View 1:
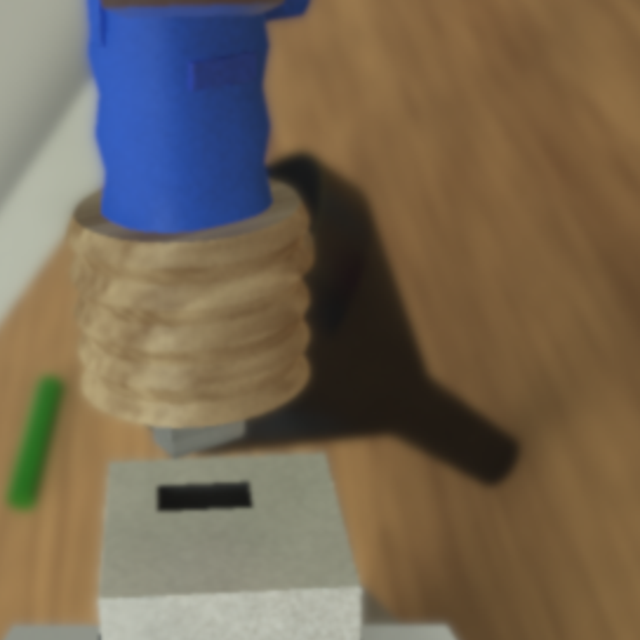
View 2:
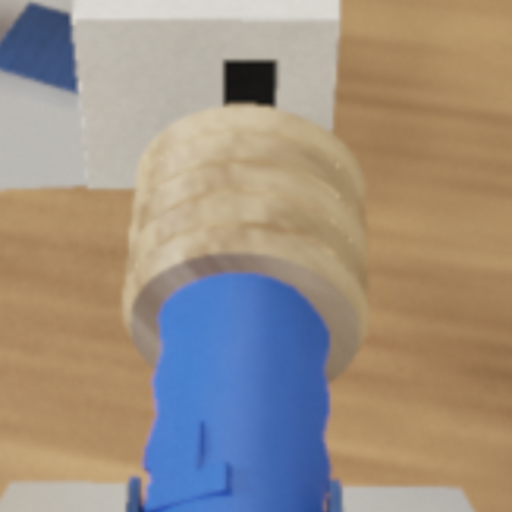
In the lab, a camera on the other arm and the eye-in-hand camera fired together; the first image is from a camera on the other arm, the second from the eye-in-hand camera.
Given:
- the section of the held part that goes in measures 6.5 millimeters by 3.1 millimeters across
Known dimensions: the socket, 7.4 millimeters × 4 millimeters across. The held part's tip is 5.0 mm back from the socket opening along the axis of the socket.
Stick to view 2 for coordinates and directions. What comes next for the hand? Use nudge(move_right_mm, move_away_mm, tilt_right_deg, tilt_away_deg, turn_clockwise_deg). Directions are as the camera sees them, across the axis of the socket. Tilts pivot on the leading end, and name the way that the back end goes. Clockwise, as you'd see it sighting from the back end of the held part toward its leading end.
nudge(-0.2, 0.2, 2, 1, 30)
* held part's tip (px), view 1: (199, 440)
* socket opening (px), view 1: (204, 496)
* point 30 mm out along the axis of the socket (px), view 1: (191, 116)
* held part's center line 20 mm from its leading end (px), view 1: (186, 190)
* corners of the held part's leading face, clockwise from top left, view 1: (153, 444), (223, 420), (244, 435), (173, 460)
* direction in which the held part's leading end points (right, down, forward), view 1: [0.03, 0.87, 0.49]
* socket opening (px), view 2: (250, 96)
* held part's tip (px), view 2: (252, 138)
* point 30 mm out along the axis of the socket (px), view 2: (250, 409)
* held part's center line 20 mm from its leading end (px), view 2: (244, 343)
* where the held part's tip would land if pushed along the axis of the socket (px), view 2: (252, 94)
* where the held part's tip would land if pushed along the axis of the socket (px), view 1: (201, 495)
